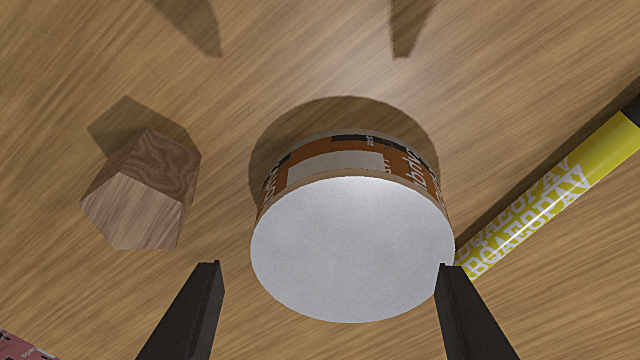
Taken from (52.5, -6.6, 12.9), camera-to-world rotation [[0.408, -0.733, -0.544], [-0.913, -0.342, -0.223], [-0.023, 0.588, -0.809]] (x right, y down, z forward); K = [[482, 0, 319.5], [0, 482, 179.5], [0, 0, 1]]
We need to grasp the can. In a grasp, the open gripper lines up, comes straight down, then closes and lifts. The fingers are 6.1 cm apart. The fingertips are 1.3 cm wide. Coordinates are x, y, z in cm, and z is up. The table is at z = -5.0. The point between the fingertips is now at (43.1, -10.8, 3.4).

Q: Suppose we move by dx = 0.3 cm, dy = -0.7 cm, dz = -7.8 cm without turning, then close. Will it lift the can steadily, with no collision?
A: No

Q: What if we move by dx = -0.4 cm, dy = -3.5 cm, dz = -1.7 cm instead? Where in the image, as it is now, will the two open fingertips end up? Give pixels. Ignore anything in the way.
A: (328, 275) and (511, 278)

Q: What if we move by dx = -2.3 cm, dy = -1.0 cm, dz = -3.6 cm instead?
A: (247, 249) and (409, 251)

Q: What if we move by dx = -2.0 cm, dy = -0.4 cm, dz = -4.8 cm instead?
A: (240, 218) and (396, 220)

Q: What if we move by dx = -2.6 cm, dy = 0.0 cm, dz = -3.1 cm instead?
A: (217, 256) and (382, 259)

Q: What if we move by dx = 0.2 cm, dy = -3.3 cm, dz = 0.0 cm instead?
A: (330, 305) and (535, 308)

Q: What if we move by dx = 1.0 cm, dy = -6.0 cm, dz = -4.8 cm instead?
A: (403, 211) and (564, 213)

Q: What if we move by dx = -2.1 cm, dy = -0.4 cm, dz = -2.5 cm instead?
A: (229, 264) and (402, 267)
